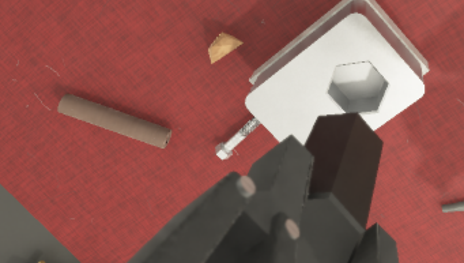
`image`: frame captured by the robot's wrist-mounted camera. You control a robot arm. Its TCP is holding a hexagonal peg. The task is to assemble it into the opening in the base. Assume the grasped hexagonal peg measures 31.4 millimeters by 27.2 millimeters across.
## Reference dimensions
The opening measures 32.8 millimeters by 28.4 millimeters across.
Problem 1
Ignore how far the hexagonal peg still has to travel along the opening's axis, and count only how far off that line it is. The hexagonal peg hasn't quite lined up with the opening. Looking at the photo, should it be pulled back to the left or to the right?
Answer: It should be pulled back to the right.
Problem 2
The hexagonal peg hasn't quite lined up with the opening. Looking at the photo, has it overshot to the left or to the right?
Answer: It has overshot to the left.
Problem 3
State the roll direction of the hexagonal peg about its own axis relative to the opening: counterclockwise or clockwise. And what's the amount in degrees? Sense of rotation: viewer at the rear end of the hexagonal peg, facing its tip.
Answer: 0°
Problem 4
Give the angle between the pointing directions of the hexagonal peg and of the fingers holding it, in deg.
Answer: 8°
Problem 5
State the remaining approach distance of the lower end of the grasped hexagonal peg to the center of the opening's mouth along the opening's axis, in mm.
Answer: 71 mm
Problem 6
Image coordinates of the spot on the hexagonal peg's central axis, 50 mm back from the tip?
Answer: [316, 227]
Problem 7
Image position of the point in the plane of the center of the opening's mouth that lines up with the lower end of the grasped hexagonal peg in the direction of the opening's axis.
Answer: [354, 70]
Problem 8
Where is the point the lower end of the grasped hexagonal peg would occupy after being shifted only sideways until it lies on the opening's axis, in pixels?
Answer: [348, 168]
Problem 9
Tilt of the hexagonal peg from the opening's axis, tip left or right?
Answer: right
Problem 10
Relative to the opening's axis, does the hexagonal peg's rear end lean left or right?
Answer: left
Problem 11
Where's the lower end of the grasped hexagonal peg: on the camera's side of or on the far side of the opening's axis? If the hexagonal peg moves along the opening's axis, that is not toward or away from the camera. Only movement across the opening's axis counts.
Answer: camera's side
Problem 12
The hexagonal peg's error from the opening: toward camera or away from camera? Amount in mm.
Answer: Toward camera, 11 mm.
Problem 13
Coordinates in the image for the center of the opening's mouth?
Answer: [357, 89]
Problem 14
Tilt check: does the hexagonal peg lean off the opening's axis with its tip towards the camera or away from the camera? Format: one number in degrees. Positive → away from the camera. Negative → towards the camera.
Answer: 1
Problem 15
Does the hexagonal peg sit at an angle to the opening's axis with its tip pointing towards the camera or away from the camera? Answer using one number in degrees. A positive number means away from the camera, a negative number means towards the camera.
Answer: 1
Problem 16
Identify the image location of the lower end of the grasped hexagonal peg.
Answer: [344, 143]
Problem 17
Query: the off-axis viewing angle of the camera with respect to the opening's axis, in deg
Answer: 26°
